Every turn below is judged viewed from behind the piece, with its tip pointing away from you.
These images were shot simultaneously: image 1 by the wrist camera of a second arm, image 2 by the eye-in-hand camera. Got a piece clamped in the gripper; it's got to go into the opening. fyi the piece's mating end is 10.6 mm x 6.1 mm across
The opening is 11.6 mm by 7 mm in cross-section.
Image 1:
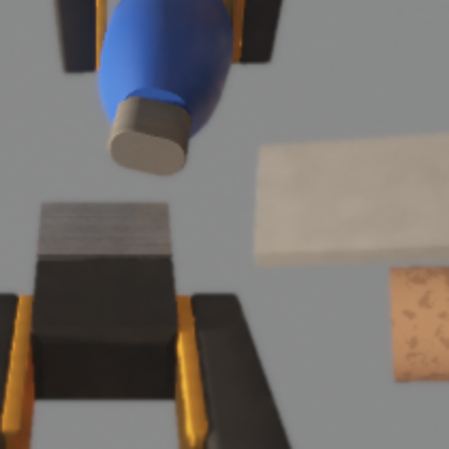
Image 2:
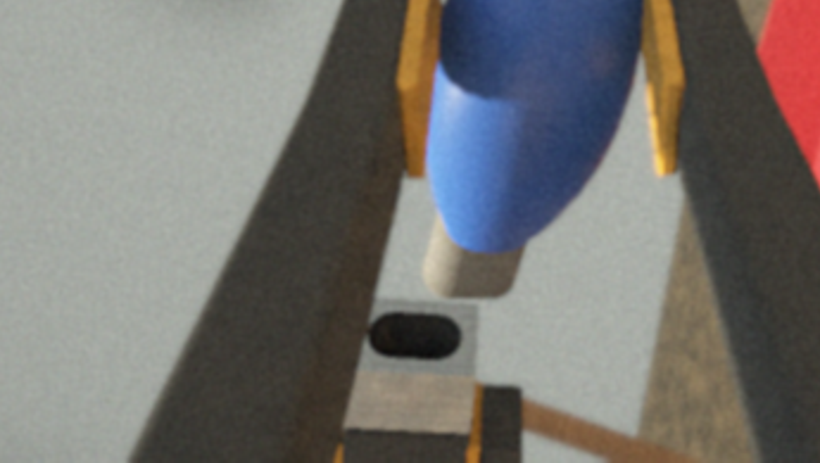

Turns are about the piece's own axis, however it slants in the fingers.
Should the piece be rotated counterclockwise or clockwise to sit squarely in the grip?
Clockwise
